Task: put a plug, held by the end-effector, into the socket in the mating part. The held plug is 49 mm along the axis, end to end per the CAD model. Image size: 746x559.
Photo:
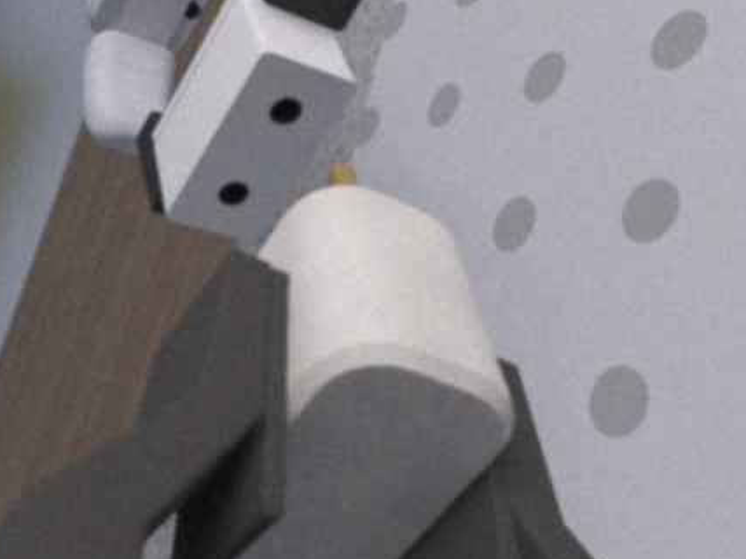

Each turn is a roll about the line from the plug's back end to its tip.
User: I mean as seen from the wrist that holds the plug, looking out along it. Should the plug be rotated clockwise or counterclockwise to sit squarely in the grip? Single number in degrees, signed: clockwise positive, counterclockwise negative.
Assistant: 0
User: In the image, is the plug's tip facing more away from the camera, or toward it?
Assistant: away
